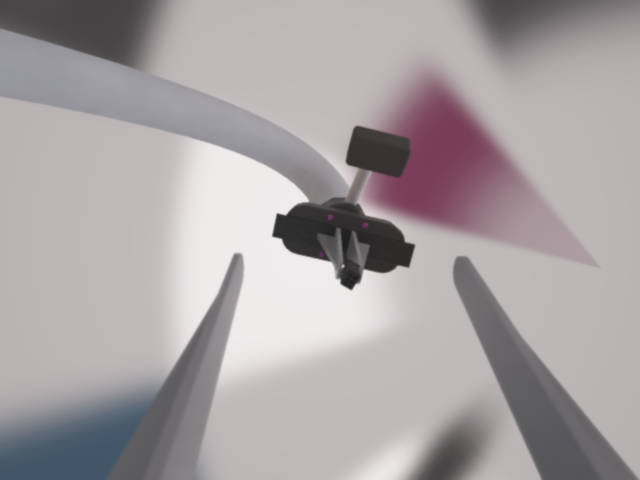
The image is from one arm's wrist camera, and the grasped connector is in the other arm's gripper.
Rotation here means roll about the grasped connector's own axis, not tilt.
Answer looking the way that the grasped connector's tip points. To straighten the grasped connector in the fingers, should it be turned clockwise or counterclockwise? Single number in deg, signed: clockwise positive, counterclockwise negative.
18
